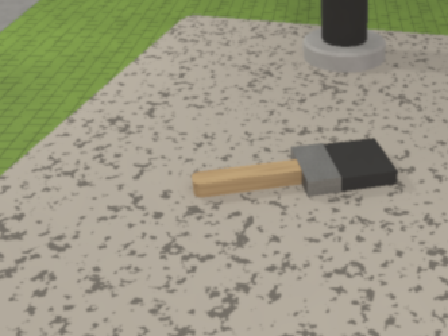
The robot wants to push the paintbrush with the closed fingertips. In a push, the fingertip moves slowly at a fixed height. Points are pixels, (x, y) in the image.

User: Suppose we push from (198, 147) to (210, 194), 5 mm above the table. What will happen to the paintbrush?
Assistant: It slides, and turns counterclockwise by about 15° (seen from above).
